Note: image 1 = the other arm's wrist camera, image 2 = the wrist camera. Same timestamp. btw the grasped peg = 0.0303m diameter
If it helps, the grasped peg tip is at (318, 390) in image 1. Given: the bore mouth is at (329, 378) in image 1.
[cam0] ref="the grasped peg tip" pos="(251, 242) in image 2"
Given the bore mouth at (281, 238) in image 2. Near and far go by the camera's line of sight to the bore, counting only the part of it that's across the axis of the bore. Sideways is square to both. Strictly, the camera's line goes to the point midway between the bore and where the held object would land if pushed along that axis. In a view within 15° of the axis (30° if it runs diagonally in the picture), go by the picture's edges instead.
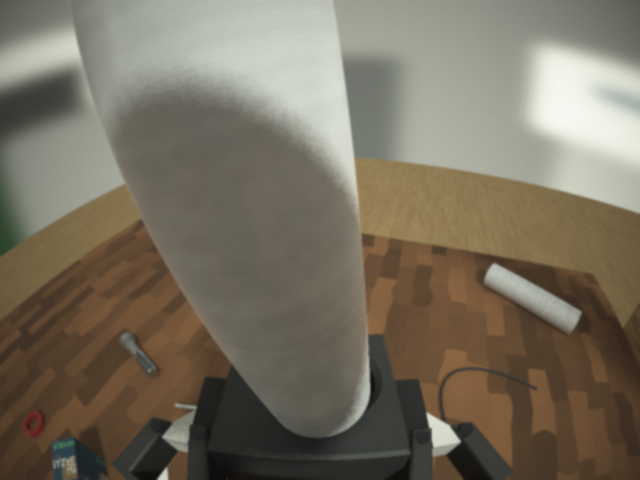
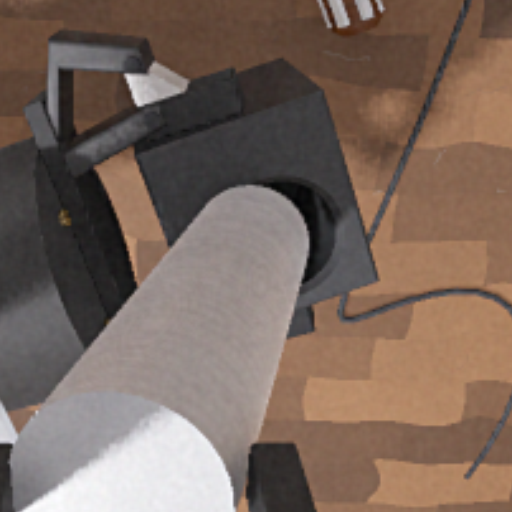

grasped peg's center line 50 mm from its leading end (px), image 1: (273, 267)
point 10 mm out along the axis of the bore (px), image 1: (329, 357)
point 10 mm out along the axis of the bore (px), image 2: (288, 251)
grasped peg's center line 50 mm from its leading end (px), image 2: (220, 302)
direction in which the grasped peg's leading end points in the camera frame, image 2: [0.24, -0.29, 0.93]
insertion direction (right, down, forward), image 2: [-0.02, -0.36, 0.93]
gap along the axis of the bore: 0.0041 m
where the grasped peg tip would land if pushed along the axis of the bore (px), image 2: (249, 237)
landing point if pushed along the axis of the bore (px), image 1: (318, 397)
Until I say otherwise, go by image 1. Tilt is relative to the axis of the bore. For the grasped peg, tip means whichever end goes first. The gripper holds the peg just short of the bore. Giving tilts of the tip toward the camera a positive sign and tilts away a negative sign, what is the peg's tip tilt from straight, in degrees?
-13°
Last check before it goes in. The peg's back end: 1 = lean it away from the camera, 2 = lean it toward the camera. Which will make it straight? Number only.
1
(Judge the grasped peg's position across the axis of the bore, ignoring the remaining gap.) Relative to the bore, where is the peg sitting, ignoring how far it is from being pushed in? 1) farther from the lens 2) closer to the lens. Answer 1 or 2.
2
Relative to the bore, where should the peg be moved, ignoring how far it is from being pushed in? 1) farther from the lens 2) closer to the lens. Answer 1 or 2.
1
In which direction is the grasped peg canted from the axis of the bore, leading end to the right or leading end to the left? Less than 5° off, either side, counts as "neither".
right
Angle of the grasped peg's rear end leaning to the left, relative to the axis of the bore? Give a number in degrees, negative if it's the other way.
8
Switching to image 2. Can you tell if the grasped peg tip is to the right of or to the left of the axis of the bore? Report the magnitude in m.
left, 0.0078 m
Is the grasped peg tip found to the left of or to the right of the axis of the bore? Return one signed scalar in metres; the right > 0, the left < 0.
-0.0078
